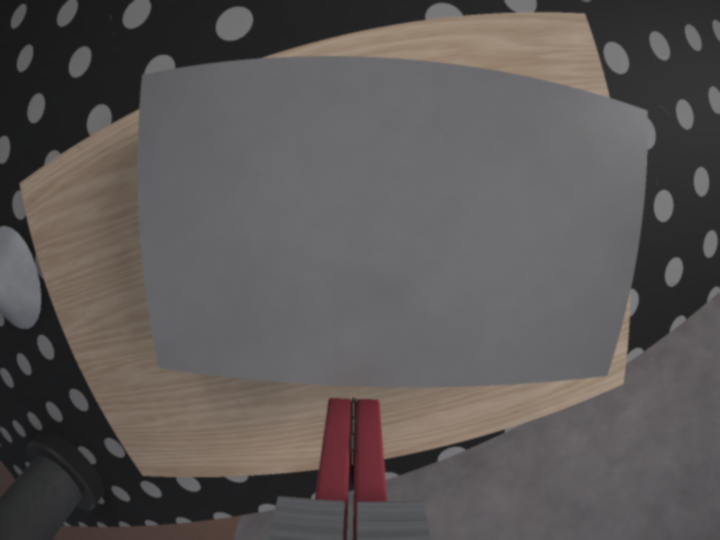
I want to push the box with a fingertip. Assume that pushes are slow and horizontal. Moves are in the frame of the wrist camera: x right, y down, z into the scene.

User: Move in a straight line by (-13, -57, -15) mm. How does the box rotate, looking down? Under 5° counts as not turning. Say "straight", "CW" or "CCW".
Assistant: CW

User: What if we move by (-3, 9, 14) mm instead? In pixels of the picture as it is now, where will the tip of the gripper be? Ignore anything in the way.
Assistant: (349, 419)

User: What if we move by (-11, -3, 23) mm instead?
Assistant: (333, 392)

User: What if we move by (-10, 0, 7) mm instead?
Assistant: (334, 408)

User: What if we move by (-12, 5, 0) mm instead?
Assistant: (328, 423)

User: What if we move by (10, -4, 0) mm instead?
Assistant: (374, 406)

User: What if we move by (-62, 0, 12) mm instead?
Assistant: (234, 400)

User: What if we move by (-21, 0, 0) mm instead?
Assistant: (309, 413)
